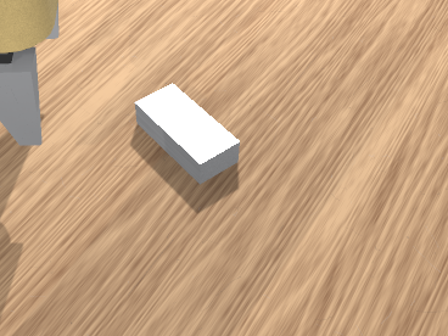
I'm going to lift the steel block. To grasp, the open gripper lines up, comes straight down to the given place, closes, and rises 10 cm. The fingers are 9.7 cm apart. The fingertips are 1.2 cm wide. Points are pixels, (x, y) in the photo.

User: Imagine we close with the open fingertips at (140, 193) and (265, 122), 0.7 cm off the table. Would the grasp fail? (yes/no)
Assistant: no
